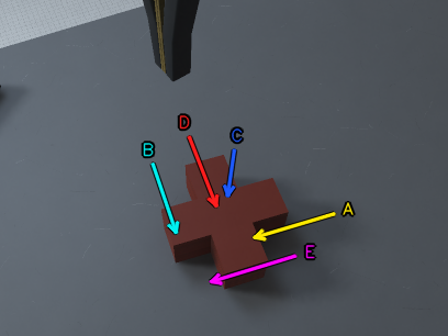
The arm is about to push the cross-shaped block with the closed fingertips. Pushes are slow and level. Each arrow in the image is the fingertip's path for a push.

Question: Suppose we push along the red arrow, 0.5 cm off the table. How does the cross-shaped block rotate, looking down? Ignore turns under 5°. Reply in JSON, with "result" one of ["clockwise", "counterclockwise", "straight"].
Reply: {"result": "straight"}
